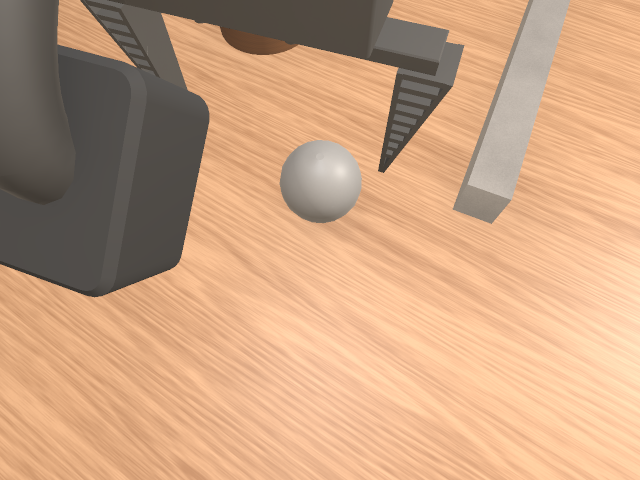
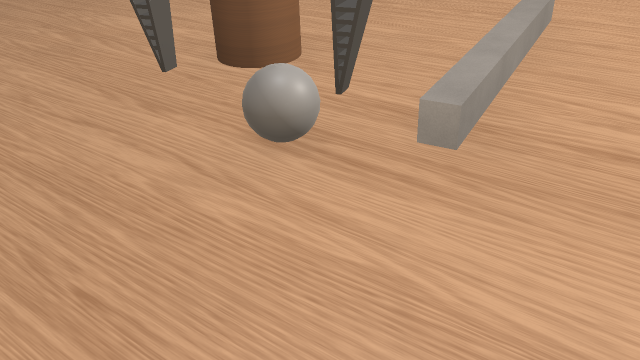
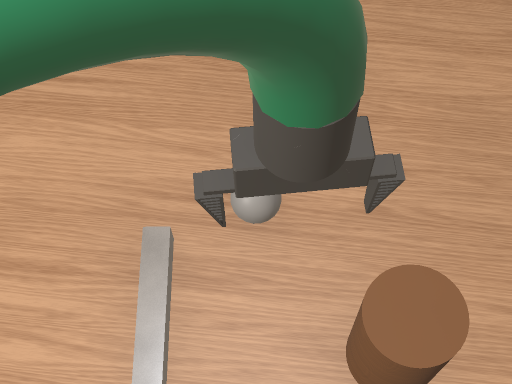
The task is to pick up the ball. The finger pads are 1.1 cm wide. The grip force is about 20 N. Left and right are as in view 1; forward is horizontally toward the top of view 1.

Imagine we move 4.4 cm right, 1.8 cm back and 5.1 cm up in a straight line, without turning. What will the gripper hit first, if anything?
Nothing
